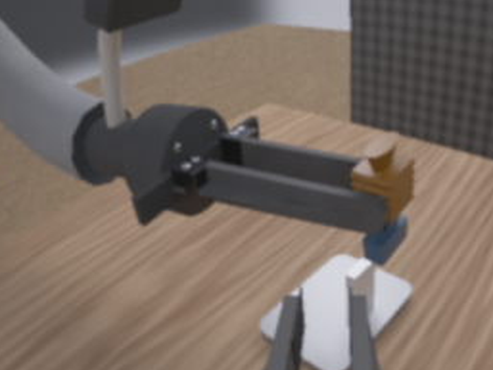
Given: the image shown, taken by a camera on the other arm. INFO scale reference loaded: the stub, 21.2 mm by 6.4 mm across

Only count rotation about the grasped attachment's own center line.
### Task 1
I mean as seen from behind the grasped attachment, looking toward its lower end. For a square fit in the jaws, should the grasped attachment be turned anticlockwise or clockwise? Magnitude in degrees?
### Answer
Anticlockwise, 12 deg
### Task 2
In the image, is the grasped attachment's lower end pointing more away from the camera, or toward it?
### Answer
Away
